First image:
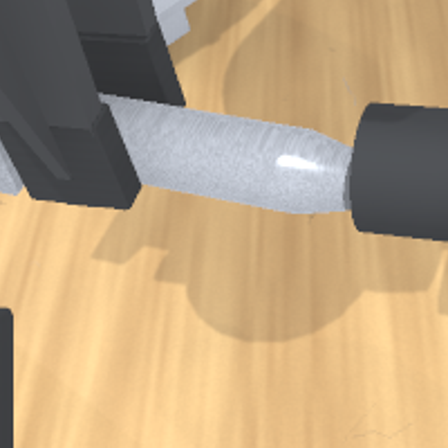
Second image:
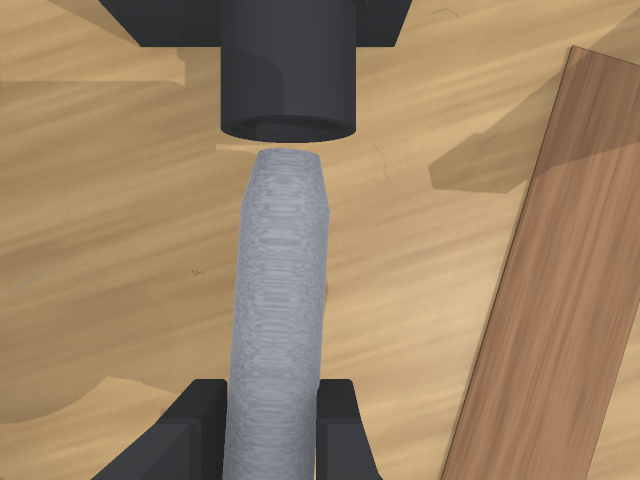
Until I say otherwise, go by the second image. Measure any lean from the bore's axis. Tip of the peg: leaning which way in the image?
Right
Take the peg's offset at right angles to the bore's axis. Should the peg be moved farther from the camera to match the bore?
No
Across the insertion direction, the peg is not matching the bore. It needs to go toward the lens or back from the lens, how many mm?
Toward the lens, 4.5 mm.
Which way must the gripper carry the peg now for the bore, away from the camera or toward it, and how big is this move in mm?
Toward the camera, 4.5 mm.
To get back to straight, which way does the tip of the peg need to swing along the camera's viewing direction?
Toward the camera
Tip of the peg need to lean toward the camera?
Yes
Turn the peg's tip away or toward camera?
toward
